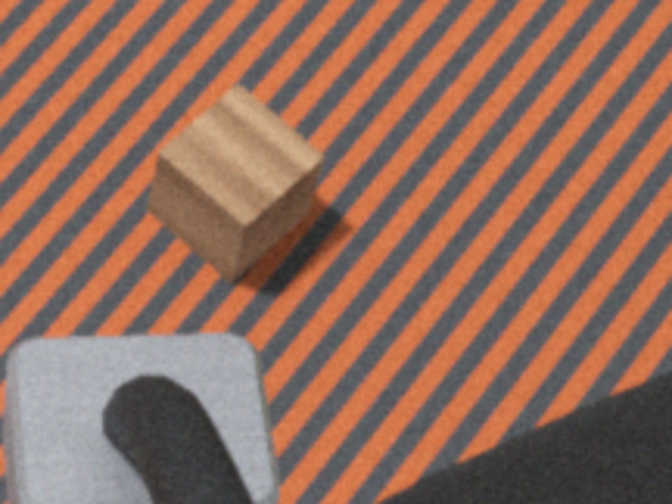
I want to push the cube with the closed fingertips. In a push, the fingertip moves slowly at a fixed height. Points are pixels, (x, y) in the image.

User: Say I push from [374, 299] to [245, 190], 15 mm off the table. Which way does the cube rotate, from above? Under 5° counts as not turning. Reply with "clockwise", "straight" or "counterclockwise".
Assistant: straight
